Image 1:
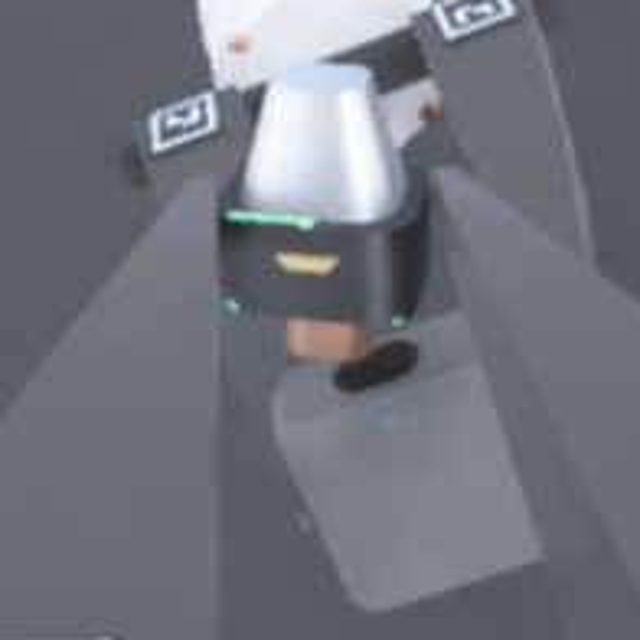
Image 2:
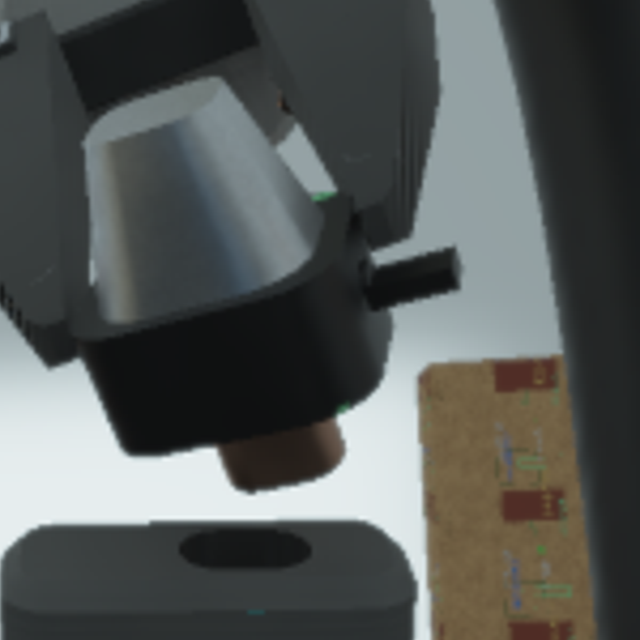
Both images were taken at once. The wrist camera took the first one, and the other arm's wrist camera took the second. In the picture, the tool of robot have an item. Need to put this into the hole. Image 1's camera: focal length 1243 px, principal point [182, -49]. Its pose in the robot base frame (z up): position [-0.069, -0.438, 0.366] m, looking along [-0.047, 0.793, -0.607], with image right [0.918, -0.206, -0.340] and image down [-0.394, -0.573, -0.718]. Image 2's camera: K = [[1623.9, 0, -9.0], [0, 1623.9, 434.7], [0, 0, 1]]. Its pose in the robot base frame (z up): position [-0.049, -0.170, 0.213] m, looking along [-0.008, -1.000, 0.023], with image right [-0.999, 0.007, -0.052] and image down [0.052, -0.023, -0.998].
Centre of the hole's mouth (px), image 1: [375, 366]
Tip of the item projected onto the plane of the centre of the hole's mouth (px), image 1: [348, 388]
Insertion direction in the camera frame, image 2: [0.04, 0.93, 0.38]
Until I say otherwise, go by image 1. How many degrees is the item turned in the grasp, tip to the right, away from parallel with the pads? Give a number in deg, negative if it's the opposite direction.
0
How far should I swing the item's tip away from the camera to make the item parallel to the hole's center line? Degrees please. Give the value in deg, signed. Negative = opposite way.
0
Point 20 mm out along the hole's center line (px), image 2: [247, 364]
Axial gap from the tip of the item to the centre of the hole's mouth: 0.77 cm
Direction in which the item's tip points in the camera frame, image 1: [0.06, 0.97, 0.22]
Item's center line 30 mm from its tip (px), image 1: [322, 145]
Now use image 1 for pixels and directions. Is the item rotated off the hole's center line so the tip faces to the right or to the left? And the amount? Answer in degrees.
Left, 20°
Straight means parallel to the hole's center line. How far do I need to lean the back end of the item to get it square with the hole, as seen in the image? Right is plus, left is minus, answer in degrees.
-20°
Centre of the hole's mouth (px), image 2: [244, 549]
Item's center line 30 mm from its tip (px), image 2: [188, 203]
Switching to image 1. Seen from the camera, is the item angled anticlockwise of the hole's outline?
No
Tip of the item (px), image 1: [329, 344]
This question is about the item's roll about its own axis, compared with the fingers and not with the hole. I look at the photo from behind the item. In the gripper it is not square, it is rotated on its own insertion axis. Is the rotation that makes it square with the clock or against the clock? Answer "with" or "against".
against
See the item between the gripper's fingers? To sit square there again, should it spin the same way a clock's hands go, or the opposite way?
It should spin the opposite way to a clock's hands, by 16°.
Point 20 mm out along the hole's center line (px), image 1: [325, 251]
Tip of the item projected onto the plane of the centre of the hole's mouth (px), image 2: [286, 536]
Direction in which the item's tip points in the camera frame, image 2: [0.38, 0.84, 0.38]
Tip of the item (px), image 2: [288, 468]
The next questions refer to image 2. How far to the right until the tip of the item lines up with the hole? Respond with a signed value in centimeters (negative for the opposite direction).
-0.42
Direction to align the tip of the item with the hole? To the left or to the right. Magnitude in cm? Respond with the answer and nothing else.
Left, 0.42 cm
